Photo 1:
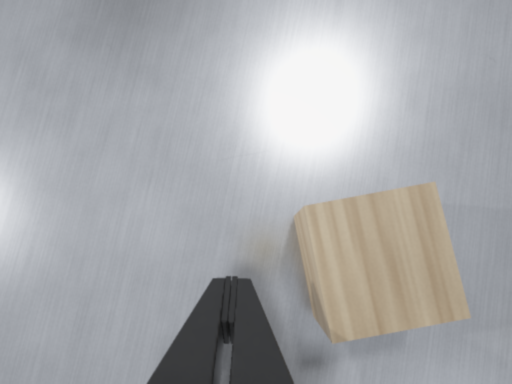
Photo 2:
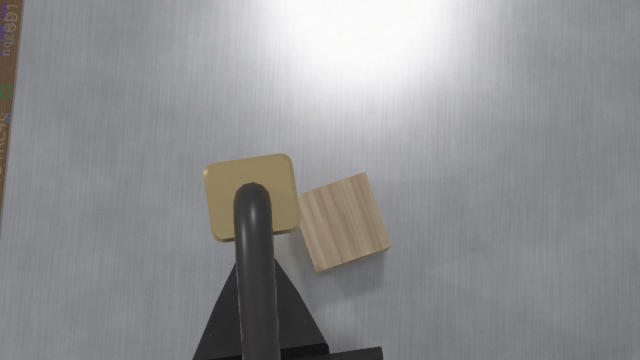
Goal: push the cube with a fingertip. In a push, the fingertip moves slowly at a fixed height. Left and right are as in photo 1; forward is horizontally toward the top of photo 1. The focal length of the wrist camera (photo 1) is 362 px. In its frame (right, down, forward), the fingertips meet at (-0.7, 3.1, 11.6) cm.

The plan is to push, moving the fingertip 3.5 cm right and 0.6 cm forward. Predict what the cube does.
It slides along with almost no turn.

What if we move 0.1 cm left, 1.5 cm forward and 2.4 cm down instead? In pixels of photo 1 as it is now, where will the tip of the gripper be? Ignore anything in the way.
(235, 240)

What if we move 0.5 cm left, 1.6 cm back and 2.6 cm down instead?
(224, 322)
